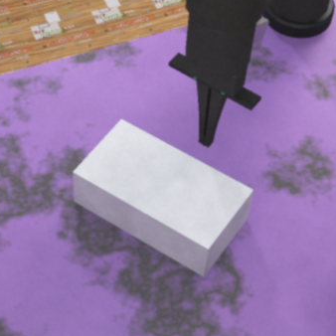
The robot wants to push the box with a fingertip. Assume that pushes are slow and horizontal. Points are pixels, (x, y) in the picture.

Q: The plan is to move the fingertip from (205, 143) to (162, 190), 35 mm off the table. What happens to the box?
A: It slides along with almost no turn.
